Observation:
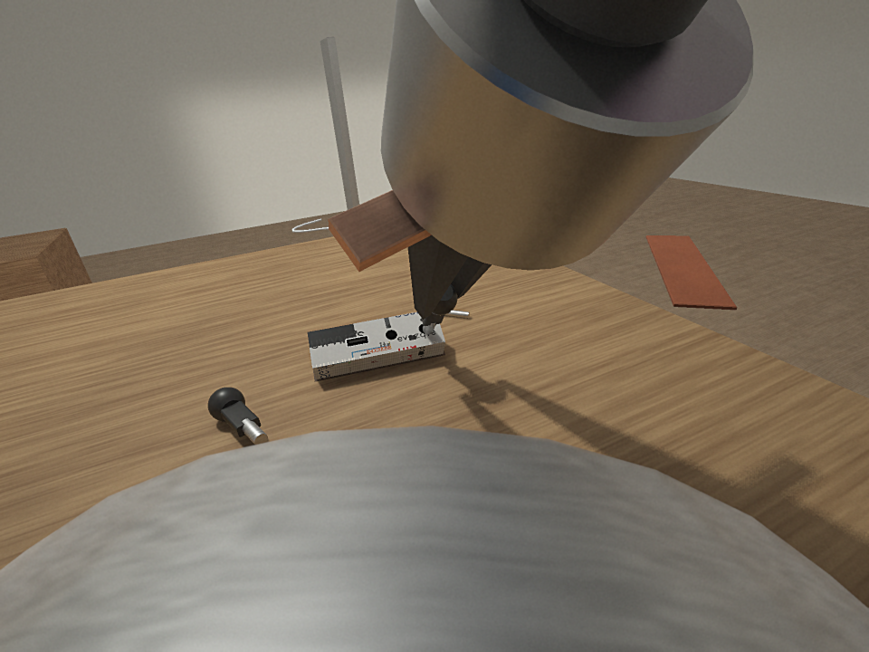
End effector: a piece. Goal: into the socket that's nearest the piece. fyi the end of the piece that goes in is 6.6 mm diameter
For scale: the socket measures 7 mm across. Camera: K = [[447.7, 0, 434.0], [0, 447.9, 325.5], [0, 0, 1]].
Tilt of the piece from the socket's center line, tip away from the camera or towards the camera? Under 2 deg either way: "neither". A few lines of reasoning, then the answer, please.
Tip at (427, 329)
30 mm back along its center line: (436, 307)
If it were straight, that would be at (431, 301)
The difference has a component of 5.1 px towards the camera
At about 1.51 px/mm, that's 5.1 / 1.51 = 3.4 mm
Its rear end leans asin(3.4 / 30) = 7° that way, so its tip points away from the camera
Final answer: Away
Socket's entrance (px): (424, 328)
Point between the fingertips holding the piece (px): (438, 302)
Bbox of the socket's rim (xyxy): [418, 323, 430, 333]
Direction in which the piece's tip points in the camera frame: [-0.17, 0.41, 0.90]
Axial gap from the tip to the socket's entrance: 0.6 mm
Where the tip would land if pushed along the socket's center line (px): (427, 330)
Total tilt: 9 deg
